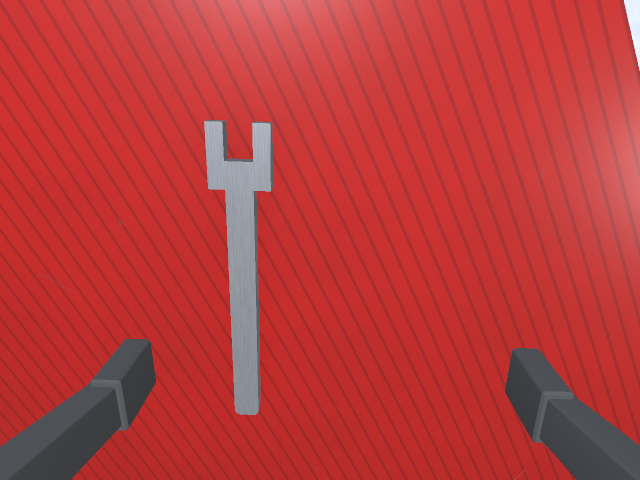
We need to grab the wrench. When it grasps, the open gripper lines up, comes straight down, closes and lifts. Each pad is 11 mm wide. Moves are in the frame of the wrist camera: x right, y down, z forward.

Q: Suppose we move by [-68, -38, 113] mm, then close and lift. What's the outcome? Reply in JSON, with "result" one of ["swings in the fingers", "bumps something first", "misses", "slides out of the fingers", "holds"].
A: {"result": "holds"}

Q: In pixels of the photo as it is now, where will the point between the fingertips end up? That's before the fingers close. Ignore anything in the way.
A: [191, 227]

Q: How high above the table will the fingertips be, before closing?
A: 5 mm

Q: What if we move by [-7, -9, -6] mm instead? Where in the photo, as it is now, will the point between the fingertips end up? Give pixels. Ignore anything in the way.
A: [302, 336]

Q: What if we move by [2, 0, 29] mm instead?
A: [334, 339]

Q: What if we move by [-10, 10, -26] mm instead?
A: [277, 455]

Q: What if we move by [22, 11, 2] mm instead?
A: [415, 407]
